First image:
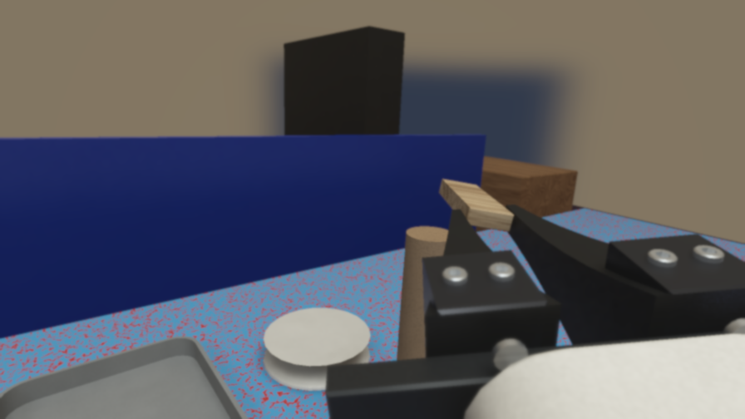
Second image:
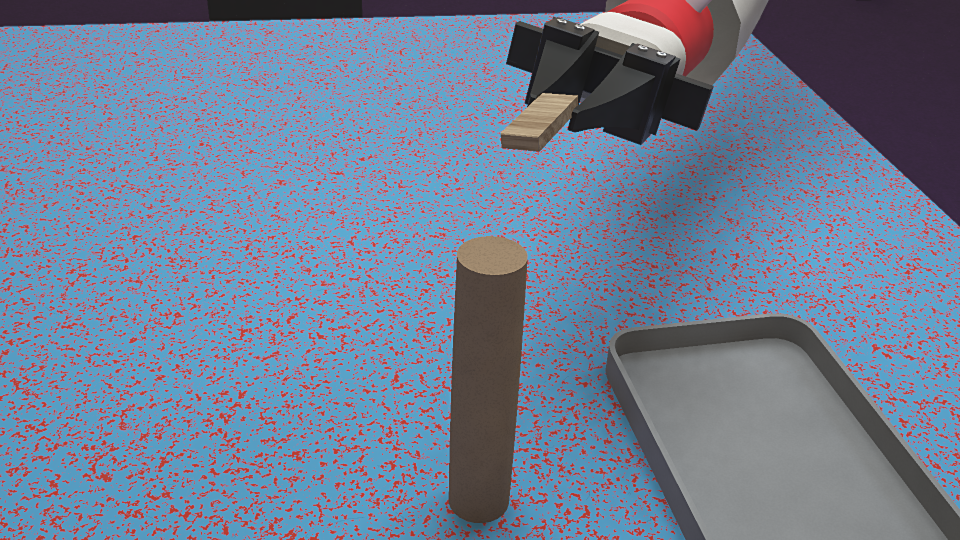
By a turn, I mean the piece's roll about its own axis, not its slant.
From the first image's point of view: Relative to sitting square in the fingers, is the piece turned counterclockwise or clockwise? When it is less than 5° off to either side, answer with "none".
clockwise
